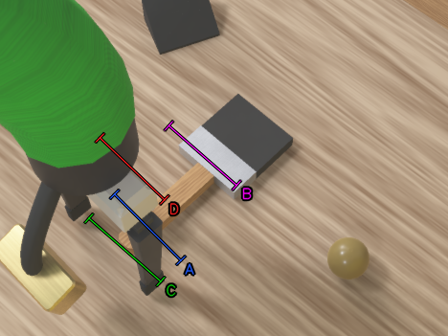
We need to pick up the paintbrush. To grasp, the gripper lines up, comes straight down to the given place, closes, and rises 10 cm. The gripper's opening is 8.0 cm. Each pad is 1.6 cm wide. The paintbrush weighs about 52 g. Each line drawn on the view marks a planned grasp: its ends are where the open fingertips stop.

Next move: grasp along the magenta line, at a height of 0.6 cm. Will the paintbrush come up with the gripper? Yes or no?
No
